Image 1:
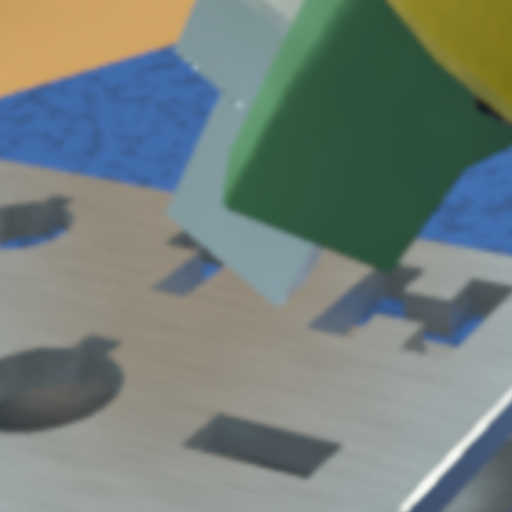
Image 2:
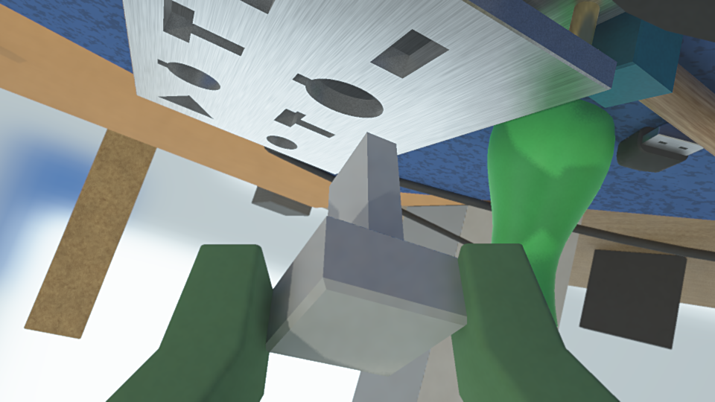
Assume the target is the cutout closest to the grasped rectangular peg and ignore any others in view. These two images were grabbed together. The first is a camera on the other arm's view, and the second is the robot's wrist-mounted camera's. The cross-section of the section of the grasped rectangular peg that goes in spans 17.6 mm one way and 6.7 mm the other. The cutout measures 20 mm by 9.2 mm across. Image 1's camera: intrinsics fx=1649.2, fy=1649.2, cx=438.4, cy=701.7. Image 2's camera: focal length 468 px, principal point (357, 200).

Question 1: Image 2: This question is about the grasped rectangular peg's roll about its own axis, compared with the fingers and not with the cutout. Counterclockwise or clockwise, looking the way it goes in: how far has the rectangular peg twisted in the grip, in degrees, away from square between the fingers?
clockwise, 28 degrees
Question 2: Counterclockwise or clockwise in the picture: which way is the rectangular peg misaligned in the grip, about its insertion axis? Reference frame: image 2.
clockwise
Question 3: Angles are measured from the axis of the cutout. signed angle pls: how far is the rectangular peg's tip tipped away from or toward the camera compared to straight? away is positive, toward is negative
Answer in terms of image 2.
+32°
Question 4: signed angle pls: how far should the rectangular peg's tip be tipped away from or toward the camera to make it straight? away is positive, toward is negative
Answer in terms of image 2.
-32°
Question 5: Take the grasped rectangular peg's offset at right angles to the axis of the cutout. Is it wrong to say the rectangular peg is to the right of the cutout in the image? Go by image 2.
Yes
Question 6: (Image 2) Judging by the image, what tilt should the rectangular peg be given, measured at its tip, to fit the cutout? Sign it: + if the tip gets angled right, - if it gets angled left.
13°
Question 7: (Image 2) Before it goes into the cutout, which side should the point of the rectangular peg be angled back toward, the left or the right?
It should be angled back toward the right.
